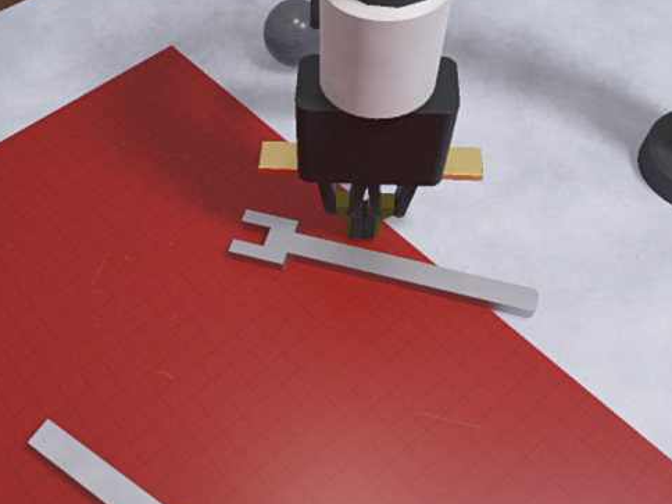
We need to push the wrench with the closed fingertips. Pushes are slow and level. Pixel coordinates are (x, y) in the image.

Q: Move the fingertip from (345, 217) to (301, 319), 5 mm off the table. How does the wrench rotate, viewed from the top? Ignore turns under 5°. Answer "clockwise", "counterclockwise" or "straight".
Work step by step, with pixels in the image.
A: In the image, it goes mostly down.
The center of mass is at (365, 264).
The push's line passes left of the center of mass.
Pushing down, left of the center of mass, turns it counterclockwise.
Answer: counterclockwise
